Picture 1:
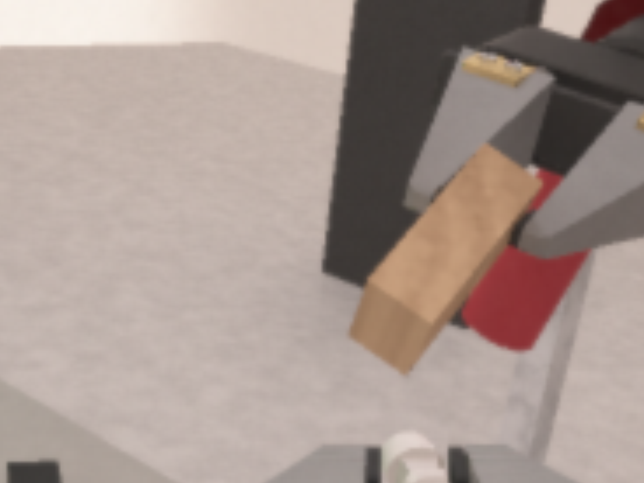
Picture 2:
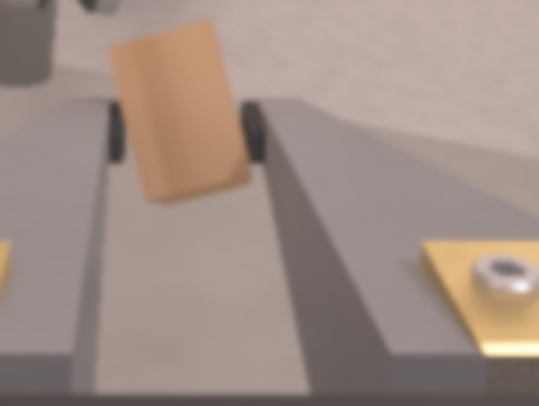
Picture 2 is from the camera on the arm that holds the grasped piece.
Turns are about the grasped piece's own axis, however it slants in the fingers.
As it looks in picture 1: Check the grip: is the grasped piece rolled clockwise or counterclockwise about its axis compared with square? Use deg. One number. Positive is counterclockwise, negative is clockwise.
-14.0
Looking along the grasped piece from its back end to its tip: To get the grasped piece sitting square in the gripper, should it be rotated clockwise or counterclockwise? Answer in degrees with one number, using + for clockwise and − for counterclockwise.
14.0
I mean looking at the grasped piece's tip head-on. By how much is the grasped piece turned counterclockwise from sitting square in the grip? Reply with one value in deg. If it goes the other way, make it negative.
-14.0
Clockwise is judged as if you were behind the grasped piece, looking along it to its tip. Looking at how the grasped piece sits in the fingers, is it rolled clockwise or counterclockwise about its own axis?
counterclockwise
